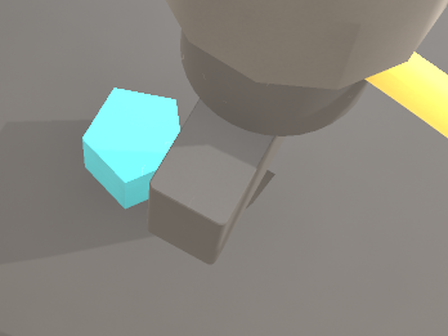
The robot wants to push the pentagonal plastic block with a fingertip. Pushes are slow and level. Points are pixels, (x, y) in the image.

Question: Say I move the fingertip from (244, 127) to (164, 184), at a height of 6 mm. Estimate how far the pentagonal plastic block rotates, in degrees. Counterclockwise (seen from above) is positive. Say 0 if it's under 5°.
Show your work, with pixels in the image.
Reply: In the image, it goes mostly left.
The center of mass is at (135, 147). Projected to the push's height, it's at (135, 157).
The push's line passes below the center of mass.
Pushing left, below the center of mass, turns it clockwise.
Answer: -36
